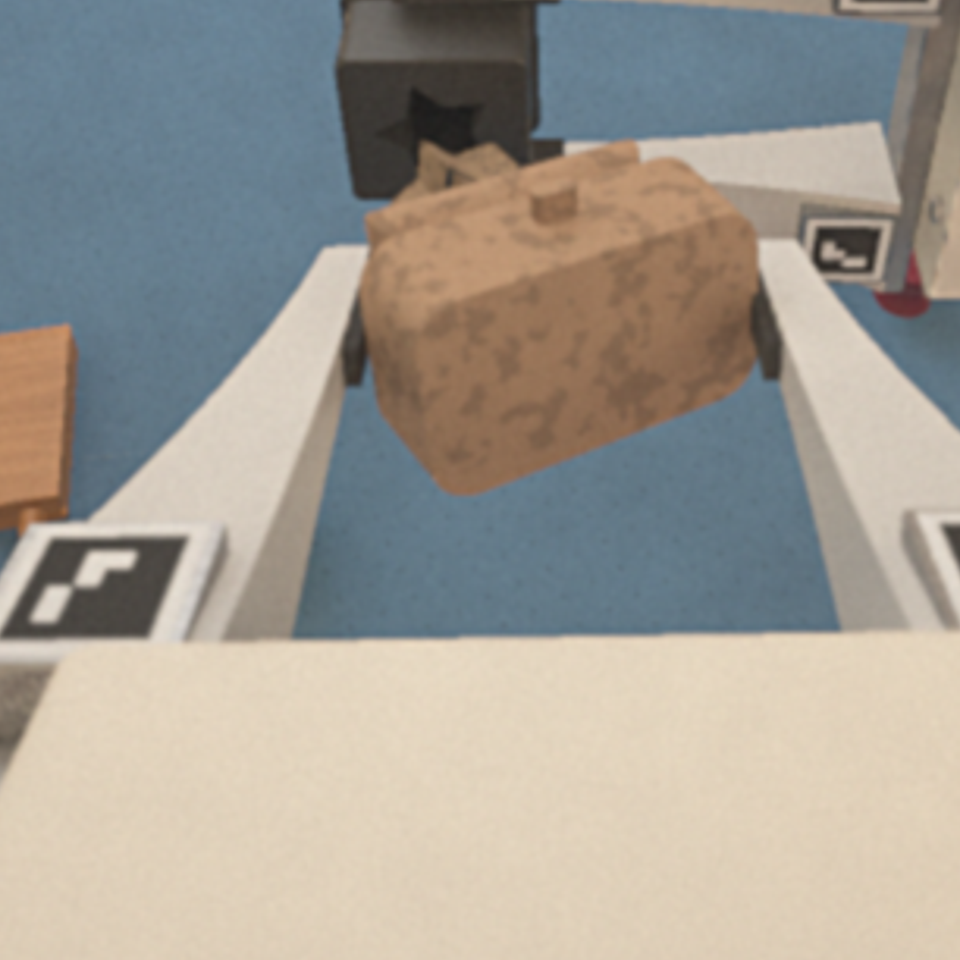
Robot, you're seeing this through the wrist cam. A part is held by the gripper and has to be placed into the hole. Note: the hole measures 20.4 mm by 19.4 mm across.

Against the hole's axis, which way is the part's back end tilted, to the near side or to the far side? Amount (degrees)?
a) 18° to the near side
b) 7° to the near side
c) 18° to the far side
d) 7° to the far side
a
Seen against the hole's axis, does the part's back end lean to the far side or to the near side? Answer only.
near side
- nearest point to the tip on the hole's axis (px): (430, 188)
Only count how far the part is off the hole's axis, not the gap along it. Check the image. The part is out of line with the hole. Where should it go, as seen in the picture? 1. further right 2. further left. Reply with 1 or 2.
2
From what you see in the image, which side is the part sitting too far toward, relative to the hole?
The right
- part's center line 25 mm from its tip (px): (512, 259)
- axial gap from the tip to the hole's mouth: 14 mm
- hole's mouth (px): (436, 134)
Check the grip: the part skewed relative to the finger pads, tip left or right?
left
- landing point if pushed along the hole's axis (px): (451, 134)
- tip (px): (446, 188)
